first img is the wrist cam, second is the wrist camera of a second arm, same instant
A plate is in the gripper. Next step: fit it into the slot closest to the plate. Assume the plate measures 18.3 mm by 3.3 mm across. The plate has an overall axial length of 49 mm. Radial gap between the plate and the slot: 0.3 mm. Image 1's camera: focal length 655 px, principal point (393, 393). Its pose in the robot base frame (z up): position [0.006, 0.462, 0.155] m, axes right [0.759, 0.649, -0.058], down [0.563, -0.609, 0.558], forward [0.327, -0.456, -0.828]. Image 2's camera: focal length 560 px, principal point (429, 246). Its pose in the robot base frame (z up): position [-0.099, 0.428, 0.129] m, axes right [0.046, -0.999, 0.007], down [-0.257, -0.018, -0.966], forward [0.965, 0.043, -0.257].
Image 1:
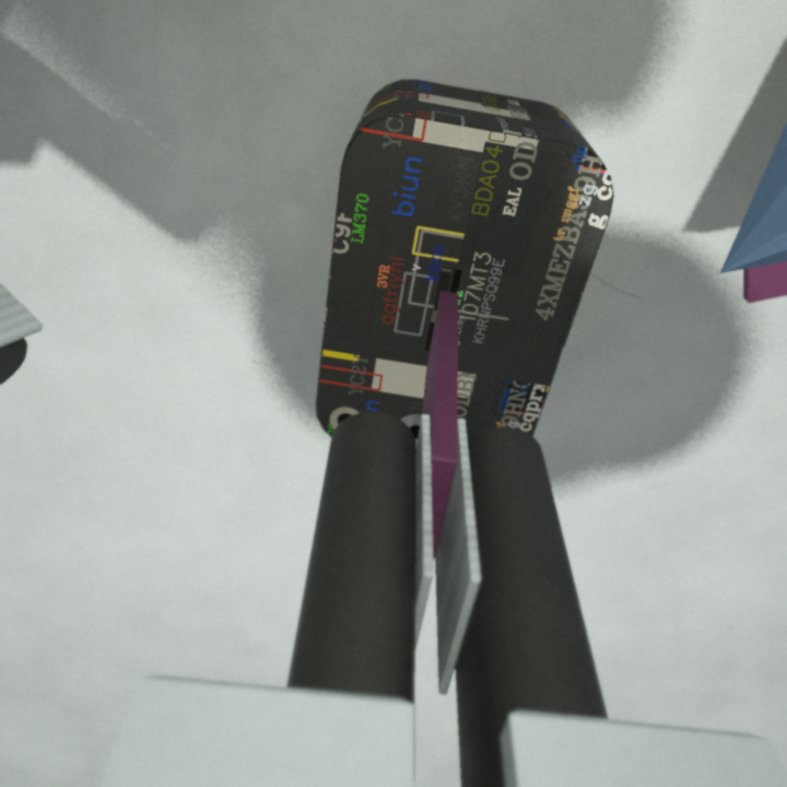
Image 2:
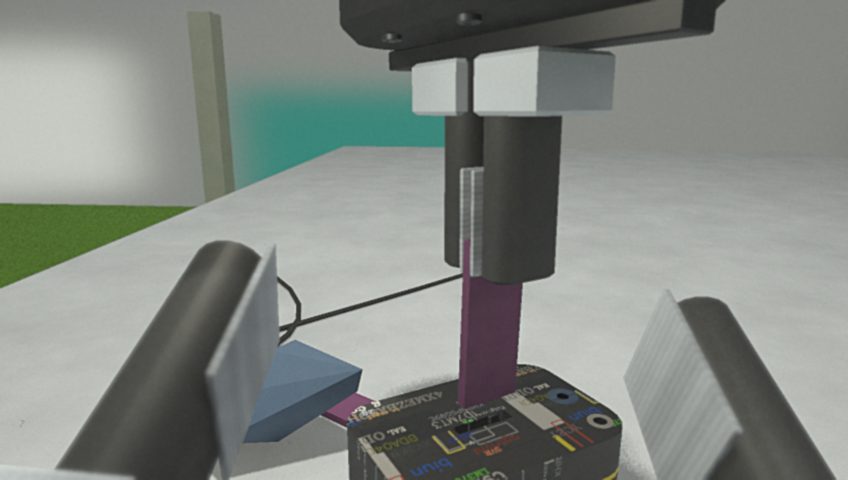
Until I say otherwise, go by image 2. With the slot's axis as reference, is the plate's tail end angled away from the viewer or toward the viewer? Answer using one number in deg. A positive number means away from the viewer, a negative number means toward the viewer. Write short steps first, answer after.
If it were straight, the plate would be seen about 60° from end-on
It's seen about 59° from end-on
Its tail end leans 60 - 59 = 1° toward the viewer, so its tip points away from the viewer
Answer: -1
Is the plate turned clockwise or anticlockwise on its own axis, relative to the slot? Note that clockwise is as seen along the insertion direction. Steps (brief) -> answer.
Across its tip, its midline runs from (460, 407) to (511, 390)
Matched to the slot, that would run from (460, 406) to (512, 391)
So it's rolled about 2° anticlockwise
Answer: Anticlockwise
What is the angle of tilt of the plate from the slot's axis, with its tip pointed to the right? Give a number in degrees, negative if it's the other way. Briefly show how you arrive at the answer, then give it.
Tip at (486, 398)
30 mm back along its center line: (492, 302)
If it were straight, that would be at (490, 301)
The difference has a component of 1.8 px to the right
At about 3.66 px/mm, that's 1.8 / 3.66 = 0.5 mm
Its tail end leans asin(0.5 / 30) = 1° that way, so its tip points to the left
Answer: -1
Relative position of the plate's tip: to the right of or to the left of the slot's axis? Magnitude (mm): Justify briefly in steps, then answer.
Tip at (486, 398), slot at (482, 422)
Gap along the axis ≈ 7.4 mm
Pushed straight in, it lands at (486, 421)
Its miss has a component of 3.4 px to the right
Scale that way ≈ 3.44 px/mm
Offset = 3.4 / 3.44 = 1.0 mm
Answer: Right, 1.0 mm
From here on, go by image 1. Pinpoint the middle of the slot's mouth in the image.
(442, 311)
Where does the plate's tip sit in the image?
(441, 334)
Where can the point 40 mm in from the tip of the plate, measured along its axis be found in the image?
(434, 470)
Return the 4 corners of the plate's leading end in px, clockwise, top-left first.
(440, 290), (458, 292), (442, 375), (425, 373)
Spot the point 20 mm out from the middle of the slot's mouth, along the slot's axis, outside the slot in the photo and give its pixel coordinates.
(443, 363)
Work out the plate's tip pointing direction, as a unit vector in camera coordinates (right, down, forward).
[0.09, -0.55, 0.83]
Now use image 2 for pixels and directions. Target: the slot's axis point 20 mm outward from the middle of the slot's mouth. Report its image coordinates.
(484, 359)
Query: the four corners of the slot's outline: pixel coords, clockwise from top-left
(451, 427), (504, 410), (512, 416), (458, 434)
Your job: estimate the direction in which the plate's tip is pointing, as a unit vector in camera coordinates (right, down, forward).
[-0.02, 0.96, 0.28]
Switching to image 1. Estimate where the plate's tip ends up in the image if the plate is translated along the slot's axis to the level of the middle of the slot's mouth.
(441, 317)
